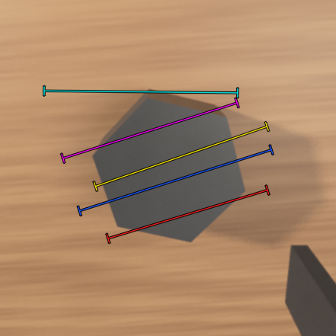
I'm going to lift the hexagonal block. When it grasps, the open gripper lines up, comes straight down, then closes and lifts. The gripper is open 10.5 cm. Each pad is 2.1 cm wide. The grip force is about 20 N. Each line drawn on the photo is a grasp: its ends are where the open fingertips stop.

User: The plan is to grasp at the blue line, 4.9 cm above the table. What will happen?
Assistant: The fingers miss it, and close on air.
